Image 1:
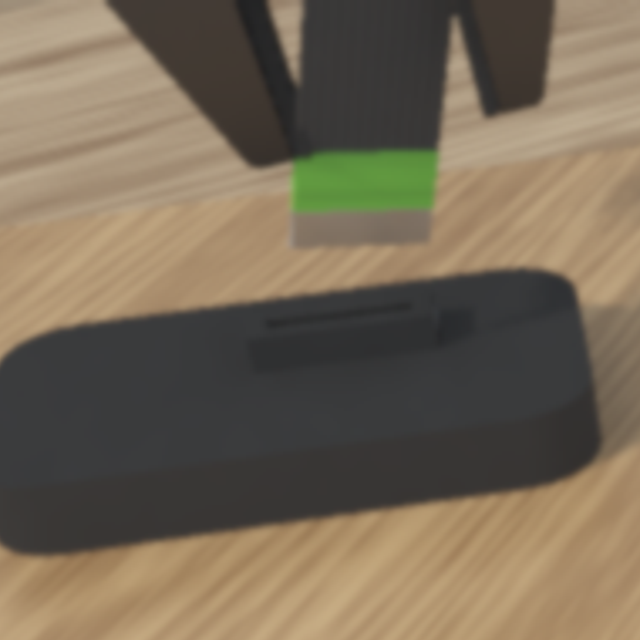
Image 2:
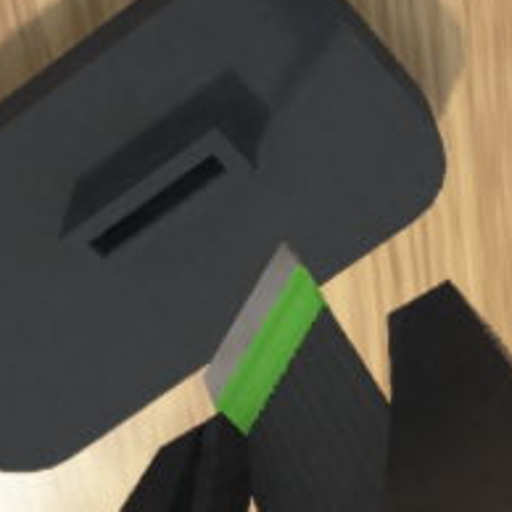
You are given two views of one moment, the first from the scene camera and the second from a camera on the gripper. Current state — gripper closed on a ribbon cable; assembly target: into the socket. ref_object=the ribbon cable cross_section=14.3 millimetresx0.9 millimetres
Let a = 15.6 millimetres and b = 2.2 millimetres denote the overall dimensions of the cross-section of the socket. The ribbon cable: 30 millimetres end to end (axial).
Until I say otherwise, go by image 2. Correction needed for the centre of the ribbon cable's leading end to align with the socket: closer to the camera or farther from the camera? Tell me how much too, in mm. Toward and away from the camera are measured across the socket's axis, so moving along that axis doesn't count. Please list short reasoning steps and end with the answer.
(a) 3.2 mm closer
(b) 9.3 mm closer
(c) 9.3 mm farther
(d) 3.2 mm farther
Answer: Image 2: leading end at (246, 310), socket at (157, 206)
Image 1: leading end at (360, 244), socket at (340, 313)
Let g be the gap along the axis, d the offset away from image 2's camera, and s the offset to the right in image 2
s ≈ 8.9 mm
In image 2 it looks 8.3 mm out along the axis: 0.58 g + 0.81 d - 0.06 s = 8.3
In image 1 it looks 6.1 mm out along the axis: 0.91 g - 0.28 d - 0.31 s = 6.1
Solving: g = 10.7 mm, d = 3.2 mm
=> a

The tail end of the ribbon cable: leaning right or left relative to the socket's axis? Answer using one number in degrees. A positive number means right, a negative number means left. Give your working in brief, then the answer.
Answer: Leading end at (246, 310)
20 mm back along its center line: (326, 469)
If it were straight, that would be at (248, 503)
The difference has a component of 76.6 px right
At about 13.66 px/mm, that's 76.6 / 13.66 = 5.6 mm
Its tail end leans asin(5.6 / 20) = 16° that way, so its leading end points left
=> 16

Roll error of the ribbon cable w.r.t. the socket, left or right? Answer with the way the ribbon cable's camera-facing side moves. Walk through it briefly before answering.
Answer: Across its leading end, its midline runs from (206, 378) to (286, 242)
Matched to the socket, that would run from (187, 368) to (304, 253)
So it's rolled about 18° left
=> Left

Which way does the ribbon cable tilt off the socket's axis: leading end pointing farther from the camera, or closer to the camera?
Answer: Farther

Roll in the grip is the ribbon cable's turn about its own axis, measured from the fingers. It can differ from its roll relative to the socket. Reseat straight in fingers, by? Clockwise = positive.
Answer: +17°

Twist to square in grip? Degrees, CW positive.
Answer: +17°

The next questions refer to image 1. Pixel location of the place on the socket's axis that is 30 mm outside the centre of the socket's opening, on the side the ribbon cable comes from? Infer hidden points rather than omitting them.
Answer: (271, 24)

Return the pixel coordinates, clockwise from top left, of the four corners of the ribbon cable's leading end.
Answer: (288, 244), (426, 239), (429, 244), (291, 249)

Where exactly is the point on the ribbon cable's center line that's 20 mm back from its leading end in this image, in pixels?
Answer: (376, 50)

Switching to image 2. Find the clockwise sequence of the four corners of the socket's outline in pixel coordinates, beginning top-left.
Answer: (89, 243), (212, 155), (226, 170), (104, 257)

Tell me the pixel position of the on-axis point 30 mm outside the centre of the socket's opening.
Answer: (126, 461)

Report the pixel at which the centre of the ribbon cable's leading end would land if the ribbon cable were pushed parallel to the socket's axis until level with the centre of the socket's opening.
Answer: (245, 235)

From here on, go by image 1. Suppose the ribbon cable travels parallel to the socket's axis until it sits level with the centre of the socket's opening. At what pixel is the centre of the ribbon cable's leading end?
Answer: (382, 342)

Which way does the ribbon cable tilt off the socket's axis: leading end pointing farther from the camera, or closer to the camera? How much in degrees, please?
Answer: Farther, 8°

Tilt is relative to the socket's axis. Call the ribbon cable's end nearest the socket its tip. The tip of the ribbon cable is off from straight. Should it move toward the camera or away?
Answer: toward
